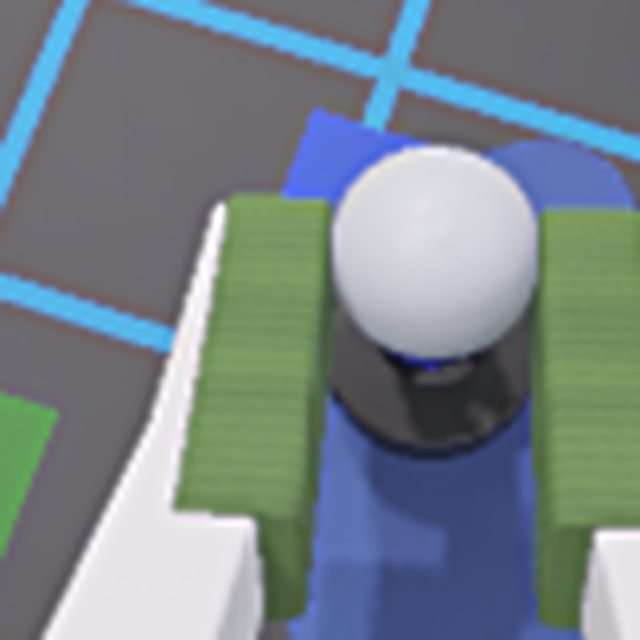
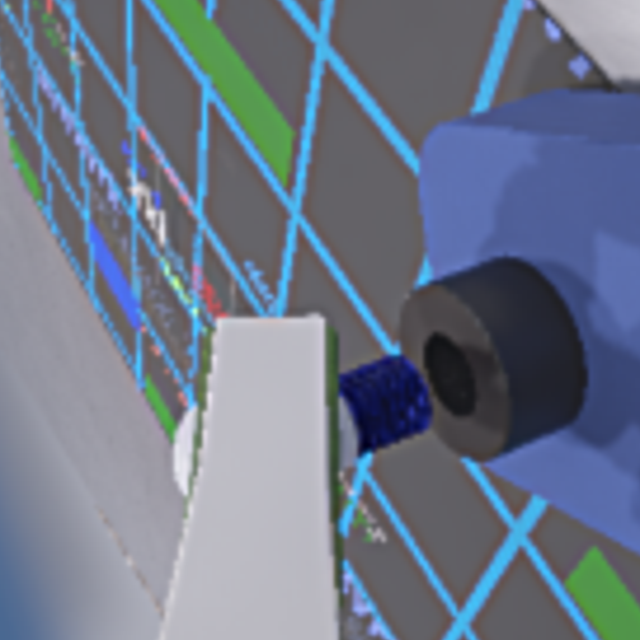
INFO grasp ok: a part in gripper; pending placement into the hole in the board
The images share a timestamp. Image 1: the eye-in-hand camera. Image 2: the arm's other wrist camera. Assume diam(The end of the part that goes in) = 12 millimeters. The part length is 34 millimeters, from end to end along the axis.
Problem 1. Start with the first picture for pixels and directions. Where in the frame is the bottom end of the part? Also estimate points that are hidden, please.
(432, 316)
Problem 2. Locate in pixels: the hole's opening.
(431, 329)
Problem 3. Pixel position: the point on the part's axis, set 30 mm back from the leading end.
(435, 236)
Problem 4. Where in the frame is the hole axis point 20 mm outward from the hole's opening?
(433, 283)
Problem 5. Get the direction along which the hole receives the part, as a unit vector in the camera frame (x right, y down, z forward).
[-0.02, 0.24, 0.97]
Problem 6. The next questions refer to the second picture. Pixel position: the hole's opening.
(449, 376)
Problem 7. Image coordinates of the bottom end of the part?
(409, 392)
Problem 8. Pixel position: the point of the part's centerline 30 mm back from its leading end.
(213, 471)
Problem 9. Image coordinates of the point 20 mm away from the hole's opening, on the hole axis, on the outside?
(324, 426)
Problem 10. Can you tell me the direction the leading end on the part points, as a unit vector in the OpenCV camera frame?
[0.87, -0.37, 0.32]
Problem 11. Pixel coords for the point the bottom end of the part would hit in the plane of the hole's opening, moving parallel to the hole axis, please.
(449, 376)
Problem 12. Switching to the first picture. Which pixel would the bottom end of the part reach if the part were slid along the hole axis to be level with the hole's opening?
(431, 330)
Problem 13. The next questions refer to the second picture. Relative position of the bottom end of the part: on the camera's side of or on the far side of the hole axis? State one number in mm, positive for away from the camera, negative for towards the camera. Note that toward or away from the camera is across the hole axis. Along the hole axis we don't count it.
0
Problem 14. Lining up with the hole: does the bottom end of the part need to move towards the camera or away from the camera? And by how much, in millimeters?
0 mm
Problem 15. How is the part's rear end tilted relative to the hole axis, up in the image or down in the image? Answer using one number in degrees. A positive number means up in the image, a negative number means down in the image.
0
